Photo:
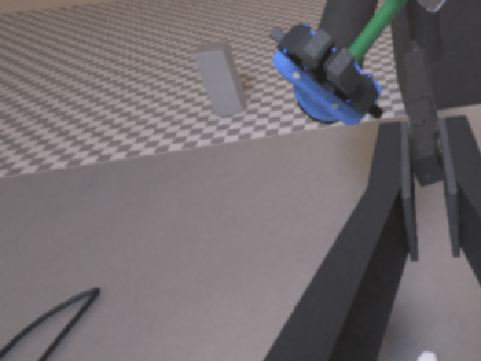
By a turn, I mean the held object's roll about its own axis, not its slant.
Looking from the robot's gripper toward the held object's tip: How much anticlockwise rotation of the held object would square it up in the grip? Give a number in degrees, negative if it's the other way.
-16
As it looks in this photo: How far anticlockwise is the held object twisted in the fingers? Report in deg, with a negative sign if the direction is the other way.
16
